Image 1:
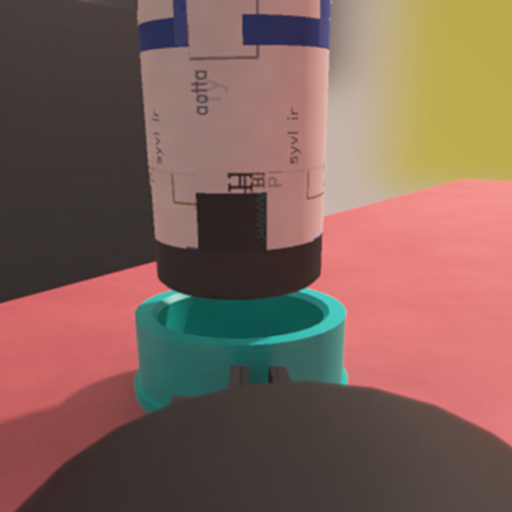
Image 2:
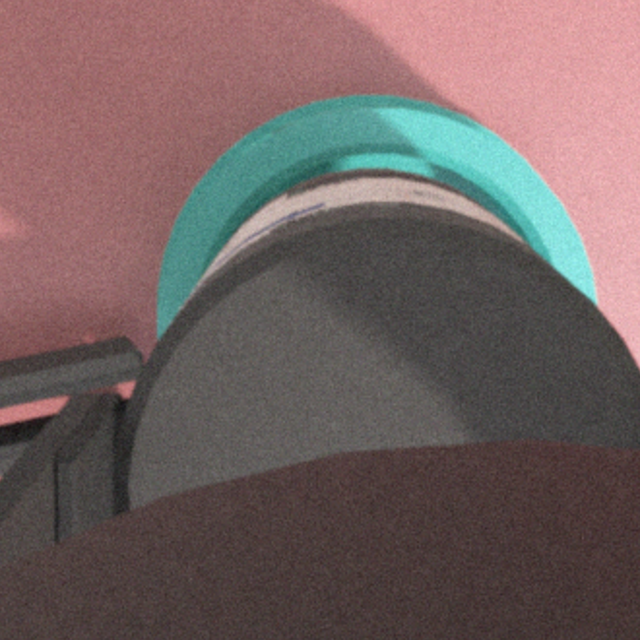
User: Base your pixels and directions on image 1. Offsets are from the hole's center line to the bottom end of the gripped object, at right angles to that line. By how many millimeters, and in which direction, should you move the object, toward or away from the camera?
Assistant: 2 mm away from the camera
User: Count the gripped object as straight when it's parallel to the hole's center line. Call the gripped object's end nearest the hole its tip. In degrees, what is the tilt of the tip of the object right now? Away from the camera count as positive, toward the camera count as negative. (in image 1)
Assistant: +2°
